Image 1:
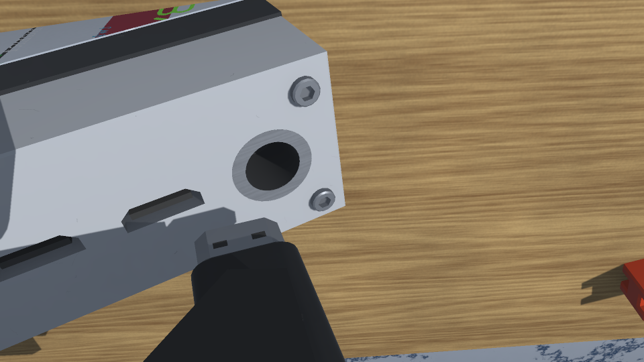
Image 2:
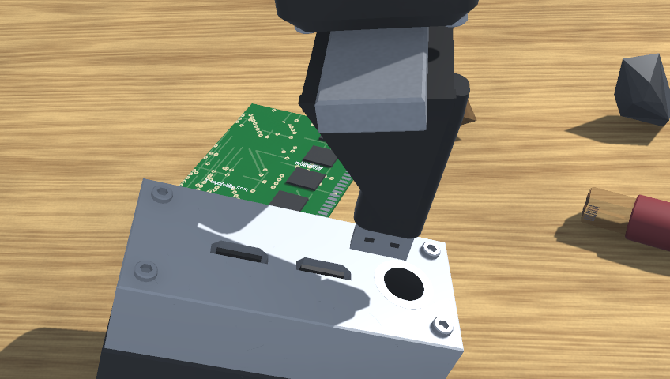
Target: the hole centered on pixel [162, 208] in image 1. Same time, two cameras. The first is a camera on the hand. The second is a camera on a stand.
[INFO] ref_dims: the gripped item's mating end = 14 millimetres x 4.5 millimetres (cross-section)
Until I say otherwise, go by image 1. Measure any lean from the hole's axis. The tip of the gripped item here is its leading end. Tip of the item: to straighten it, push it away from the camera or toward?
Toward
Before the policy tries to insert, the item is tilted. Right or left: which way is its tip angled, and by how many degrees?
Right, 6 degrees
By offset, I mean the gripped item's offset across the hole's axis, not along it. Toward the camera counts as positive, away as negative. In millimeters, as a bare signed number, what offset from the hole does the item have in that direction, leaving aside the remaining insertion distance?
-1.1
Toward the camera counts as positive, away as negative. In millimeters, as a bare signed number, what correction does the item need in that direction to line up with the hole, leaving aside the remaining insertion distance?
1.1
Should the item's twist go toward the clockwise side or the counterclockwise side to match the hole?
counterclockwise
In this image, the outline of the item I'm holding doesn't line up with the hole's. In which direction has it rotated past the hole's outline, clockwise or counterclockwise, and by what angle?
Clockwise, 7°.
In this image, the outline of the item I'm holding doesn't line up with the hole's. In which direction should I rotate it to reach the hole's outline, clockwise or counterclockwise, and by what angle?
Counterclockwise, 7°.
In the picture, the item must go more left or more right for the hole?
More left
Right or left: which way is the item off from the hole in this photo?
It's off to the right.
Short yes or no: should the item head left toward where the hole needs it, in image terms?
Yes
